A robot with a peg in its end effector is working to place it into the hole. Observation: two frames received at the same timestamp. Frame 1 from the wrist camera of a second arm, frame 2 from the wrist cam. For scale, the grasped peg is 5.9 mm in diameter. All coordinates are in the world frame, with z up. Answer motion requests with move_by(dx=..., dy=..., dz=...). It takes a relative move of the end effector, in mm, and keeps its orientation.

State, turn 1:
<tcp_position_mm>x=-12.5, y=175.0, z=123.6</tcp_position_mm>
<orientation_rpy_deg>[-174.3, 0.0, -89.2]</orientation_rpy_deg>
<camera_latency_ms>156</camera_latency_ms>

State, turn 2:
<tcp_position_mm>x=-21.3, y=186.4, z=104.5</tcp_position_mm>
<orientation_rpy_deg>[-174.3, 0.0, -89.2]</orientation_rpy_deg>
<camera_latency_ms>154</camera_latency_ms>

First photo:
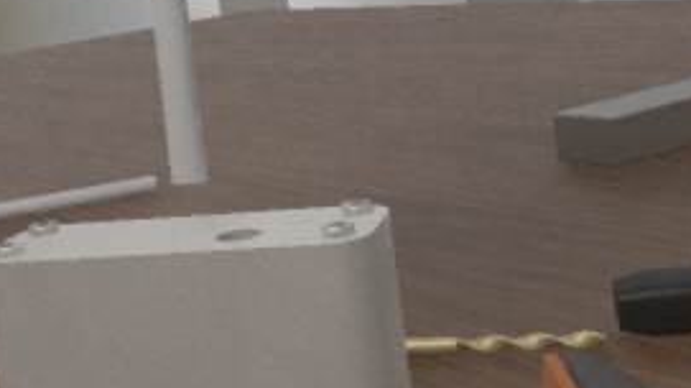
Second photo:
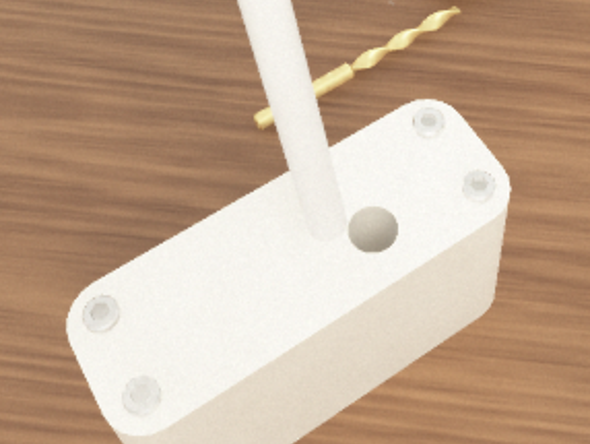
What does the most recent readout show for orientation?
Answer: [-174.3, 0.0, -89.2]

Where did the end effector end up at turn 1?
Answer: x=-12.5, y=175.0, z=123.6

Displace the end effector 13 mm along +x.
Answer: move_by(dx=13.0, dy=0.0, dz=0.0)
